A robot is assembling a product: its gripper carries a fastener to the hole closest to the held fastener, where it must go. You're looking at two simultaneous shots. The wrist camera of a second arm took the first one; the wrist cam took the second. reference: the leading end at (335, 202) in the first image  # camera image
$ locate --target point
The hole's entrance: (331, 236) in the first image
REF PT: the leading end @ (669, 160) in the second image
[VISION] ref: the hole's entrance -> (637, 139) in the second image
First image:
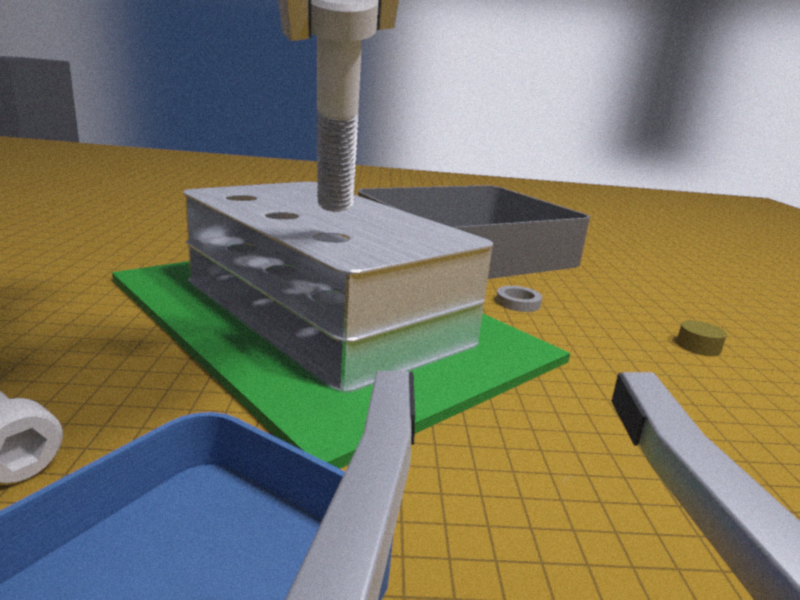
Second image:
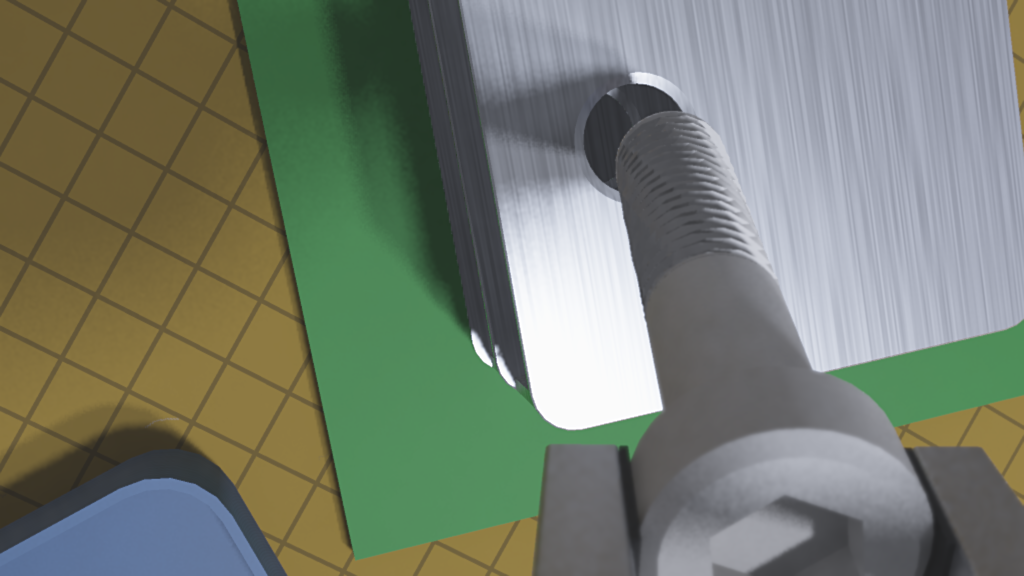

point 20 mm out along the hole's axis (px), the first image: (333, 201)
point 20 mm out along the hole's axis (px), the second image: (671, 139)
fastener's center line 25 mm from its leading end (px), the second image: (687, 221)
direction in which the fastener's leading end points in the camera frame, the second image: [0.00, -0.48, 0.88]
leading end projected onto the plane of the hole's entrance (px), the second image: (635, 158)
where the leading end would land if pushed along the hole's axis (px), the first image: (333, 238)

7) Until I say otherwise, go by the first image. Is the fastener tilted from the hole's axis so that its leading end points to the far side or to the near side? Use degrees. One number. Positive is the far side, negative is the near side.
+24.4

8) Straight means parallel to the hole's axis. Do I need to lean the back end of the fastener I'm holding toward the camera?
No.

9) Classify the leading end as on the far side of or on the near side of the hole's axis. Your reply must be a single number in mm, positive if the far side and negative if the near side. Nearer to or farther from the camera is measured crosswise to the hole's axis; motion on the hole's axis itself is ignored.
-4

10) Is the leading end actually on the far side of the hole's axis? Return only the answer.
no

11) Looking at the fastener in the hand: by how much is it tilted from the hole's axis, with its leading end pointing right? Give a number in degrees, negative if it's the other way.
+0.6

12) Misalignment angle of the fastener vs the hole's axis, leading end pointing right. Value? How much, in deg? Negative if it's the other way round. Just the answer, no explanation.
+0.6

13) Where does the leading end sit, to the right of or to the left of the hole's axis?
right

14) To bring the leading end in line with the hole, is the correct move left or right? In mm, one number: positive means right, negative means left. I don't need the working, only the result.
-1
